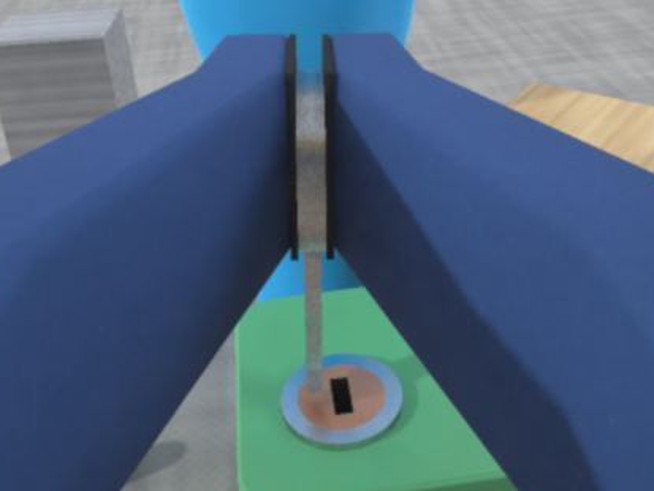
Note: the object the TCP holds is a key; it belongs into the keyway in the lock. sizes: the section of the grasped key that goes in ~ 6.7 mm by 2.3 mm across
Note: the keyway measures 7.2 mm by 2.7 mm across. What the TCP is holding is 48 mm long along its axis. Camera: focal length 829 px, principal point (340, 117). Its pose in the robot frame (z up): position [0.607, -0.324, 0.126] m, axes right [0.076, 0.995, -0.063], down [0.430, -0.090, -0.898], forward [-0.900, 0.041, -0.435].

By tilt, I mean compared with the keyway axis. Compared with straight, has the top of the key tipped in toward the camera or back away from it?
It has tipped 4 degrees back away from the camera.
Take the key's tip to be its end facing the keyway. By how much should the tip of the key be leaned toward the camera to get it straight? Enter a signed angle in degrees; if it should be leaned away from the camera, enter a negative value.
-4°
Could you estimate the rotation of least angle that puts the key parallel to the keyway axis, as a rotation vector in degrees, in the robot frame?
[4, 4, 0]
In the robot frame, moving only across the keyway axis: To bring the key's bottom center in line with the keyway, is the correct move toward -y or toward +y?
+y
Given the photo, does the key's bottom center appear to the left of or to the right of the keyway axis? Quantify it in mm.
left, 4 mm
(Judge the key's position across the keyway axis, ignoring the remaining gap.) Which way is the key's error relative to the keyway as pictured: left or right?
Left
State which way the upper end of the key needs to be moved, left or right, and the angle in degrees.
Left, 4 degrees
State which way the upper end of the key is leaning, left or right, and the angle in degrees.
Right, 4 degrees
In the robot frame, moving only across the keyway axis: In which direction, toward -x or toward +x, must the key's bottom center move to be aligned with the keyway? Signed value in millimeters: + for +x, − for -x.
-1
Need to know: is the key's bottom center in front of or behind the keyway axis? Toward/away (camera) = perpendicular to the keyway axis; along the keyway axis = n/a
in front
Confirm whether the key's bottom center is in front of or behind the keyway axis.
in front
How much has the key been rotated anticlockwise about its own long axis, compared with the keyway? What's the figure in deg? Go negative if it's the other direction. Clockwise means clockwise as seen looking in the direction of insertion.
-5
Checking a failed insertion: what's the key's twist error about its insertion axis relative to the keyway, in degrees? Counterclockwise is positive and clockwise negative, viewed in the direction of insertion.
-5°
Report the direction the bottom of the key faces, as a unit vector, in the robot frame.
[0.06, -0.07, -1.00]
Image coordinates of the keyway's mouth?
(341, 395)
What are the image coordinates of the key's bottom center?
(314, 397)
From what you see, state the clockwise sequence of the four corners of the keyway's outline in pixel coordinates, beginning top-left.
(329, 379), (347, 376), (354, 412), (335, 415)
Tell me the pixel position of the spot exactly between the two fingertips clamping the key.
(310, 119)
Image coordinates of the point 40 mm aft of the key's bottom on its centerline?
(310, 139)
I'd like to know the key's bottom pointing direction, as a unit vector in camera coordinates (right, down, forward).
[0.00, 0.93, 0.37]
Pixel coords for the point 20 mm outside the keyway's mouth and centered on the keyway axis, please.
(332, 283)
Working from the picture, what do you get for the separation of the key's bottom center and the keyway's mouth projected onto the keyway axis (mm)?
1 mm
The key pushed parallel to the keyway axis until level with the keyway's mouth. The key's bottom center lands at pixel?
(315, 403)
